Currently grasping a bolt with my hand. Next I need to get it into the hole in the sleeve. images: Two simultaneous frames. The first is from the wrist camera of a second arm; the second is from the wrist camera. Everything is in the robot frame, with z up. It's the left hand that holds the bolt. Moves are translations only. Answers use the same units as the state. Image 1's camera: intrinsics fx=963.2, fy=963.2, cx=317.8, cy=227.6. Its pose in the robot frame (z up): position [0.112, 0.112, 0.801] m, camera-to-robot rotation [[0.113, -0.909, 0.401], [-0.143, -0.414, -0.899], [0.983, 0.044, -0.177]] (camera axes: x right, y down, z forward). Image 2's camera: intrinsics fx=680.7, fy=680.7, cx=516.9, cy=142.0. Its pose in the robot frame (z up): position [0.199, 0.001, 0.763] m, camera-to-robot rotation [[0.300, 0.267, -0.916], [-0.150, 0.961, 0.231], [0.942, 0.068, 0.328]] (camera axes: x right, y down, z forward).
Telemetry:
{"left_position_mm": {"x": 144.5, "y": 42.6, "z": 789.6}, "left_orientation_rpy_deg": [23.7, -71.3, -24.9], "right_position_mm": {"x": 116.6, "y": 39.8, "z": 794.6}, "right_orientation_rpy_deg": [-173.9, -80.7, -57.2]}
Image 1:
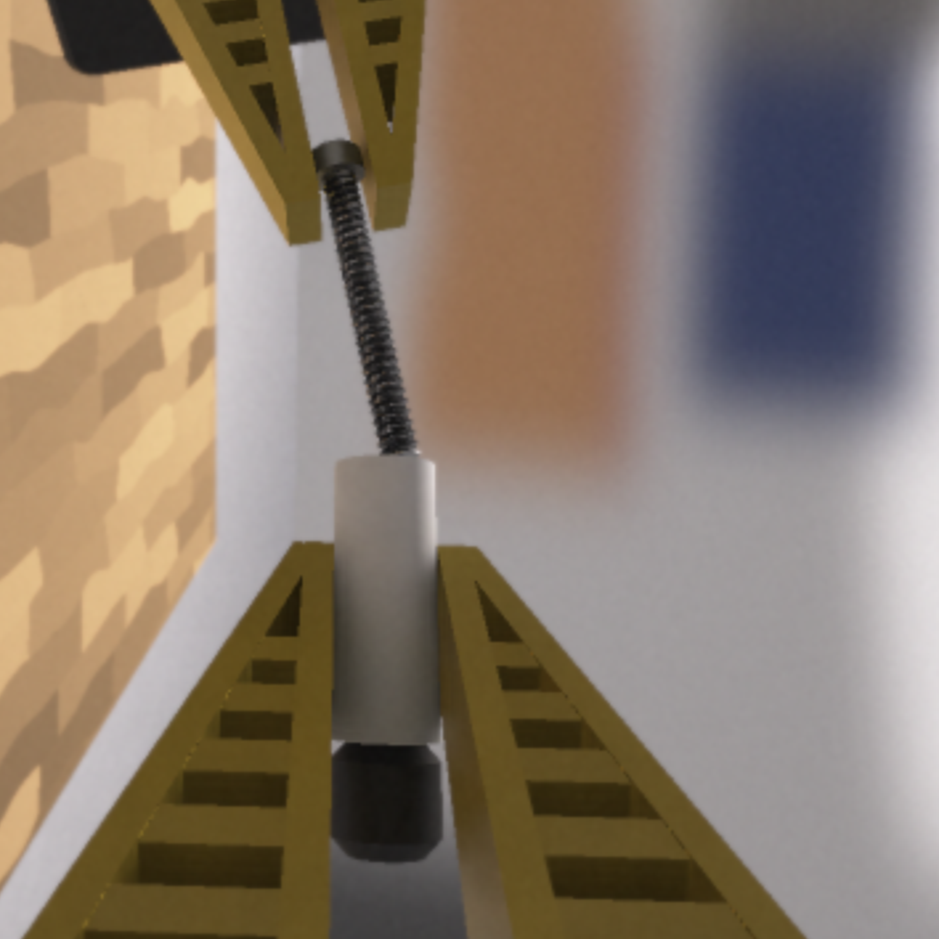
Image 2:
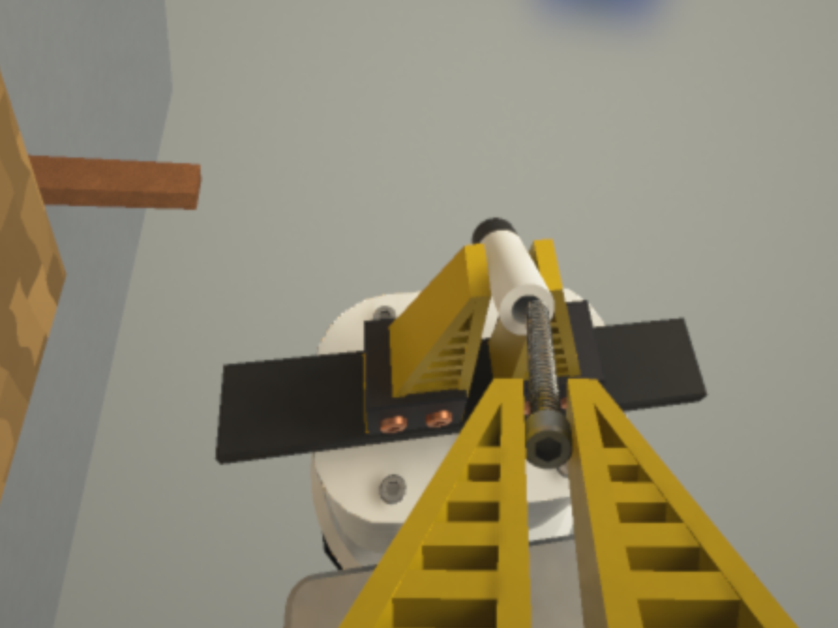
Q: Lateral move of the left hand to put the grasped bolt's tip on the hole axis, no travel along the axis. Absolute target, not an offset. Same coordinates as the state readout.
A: {"x": 144.4, "y": 42.8, "z": 788.4}
